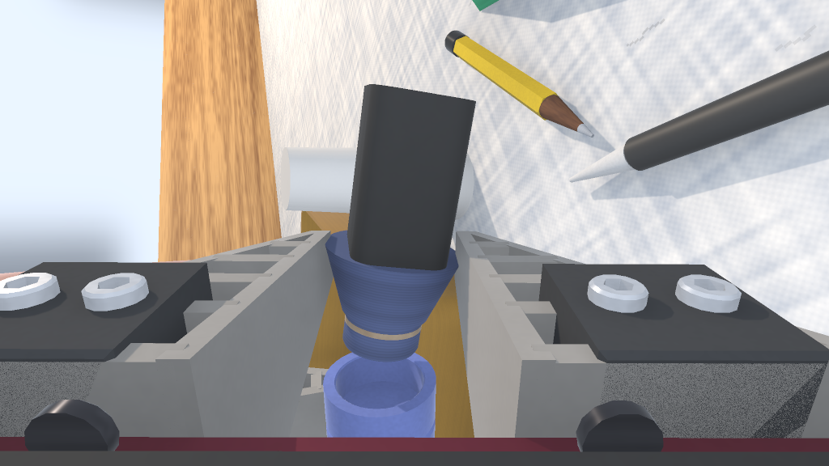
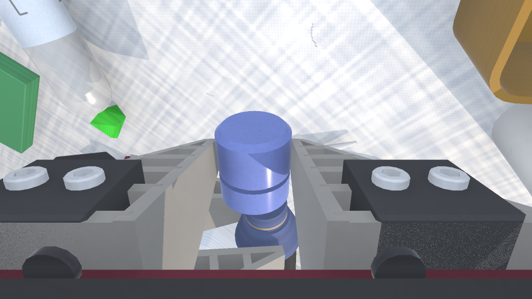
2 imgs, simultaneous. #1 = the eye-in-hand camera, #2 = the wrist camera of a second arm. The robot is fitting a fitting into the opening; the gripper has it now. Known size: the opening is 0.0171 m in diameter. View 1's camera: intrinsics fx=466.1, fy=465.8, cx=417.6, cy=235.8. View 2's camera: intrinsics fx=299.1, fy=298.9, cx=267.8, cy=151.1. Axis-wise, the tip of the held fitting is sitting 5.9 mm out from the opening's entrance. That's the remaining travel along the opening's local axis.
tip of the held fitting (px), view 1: (380, 342)
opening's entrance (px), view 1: (380, 377)
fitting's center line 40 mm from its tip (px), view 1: (410, 138)
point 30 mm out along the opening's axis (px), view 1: (376, 233)
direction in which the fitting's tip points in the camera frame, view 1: [-0.15, 0.95, 0.26]
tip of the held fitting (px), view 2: (265, 201)
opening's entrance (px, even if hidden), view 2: (255, 189)
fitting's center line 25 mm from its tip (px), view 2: (268, 239)
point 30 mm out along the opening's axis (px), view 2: (257, 248)
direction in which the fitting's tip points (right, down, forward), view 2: [-0.05, -0.72, -0.70]
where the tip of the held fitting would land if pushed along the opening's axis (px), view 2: (265, 188)
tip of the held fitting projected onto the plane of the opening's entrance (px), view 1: (381, 368)
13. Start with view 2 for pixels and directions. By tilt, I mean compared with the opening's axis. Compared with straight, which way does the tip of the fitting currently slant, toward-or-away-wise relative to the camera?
Toward the camera
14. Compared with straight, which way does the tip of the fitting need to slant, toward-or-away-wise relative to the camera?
Away from the camera
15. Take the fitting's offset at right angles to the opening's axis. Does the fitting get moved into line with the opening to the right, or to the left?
left
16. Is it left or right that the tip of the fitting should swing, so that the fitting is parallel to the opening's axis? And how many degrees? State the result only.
right, 3.2°
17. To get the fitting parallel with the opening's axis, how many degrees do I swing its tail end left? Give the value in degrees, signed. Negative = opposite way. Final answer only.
+3.2
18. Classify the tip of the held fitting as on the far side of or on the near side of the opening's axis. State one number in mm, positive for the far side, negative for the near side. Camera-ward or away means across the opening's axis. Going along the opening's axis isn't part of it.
+0.4
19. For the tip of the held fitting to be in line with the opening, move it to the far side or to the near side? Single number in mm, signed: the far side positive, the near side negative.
-0.4
